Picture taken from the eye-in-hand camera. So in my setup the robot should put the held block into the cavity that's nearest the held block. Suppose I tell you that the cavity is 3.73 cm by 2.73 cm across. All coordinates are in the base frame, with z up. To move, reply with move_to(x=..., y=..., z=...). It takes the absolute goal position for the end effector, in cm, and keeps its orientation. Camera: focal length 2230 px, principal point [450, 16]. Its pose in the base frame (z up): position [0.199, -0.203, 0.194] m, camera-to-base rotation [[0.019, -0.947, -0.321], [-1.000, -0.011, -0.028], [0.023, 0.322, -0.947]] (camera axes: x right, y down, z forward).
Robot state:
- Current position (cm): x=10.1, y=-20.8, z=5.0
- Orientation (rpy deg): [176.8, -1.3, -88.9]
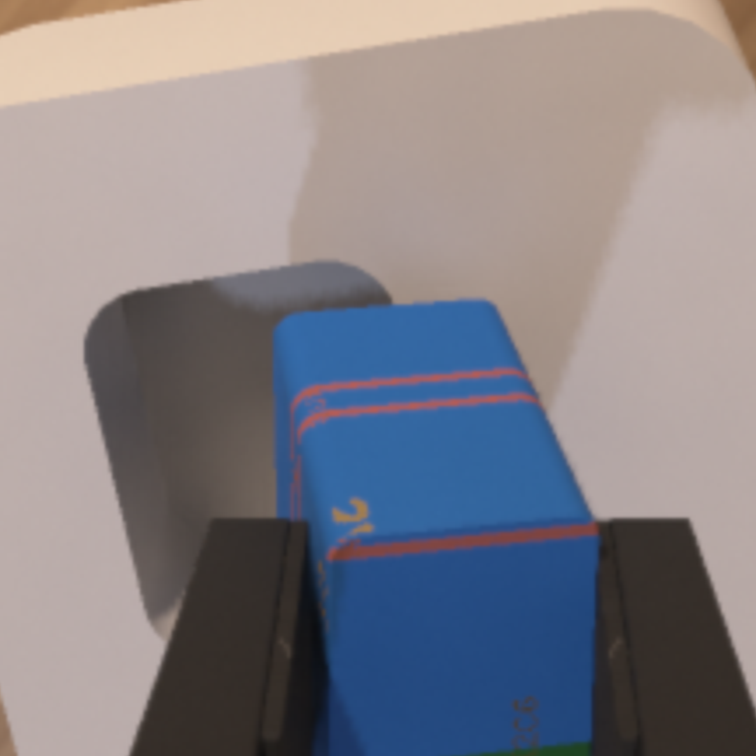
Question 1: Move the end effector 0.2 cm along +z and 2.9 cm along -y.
move_to(x=10.1, y=-23.7, z=5.2)
